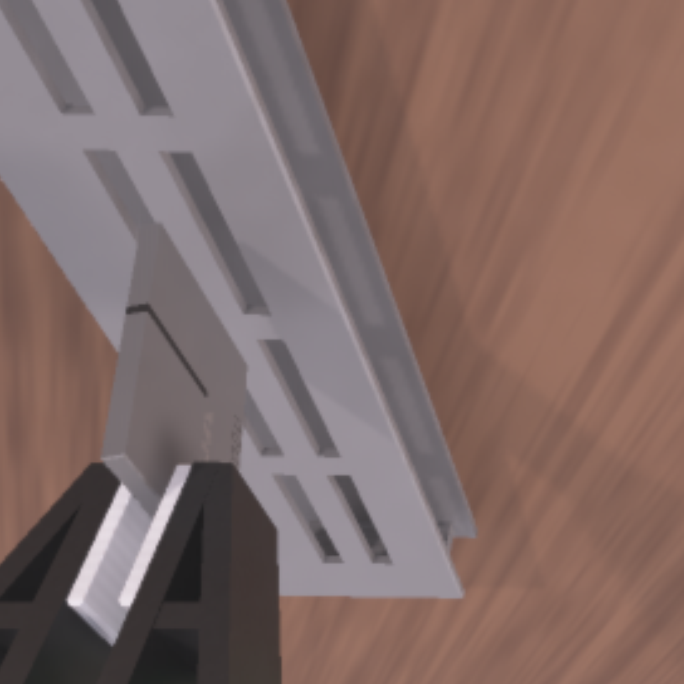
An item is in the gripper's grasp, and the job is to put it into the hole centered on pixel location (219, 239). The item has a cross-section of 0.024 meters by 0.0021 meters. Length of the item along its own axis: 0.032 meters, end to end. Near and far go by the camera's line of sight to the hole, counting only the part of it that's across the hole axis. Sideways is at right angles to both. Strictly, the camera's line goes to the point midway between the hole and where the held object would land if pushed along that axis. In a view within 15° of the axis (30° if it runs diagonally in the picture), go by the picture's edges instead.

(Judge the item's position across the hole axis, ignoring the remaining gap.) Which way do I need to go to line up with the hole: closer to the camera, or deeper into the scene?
Closer to the camera.

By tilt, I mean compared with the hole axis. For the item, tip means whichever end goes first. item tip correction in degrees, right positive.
12

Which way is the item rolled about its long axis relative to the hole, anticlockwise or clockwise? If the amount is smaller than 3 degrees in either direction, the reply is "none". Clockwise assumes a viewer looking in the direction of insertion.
none
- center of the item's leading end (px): (198, 299)
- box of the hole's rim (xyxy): [158, 151, 271, 315]
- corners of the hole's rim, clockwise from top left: (158, 151), (191, 152), (271, 315), (243, 314)
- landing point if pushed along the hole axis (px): (214, 264)
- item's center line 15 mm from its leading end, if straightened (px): (151, 398)
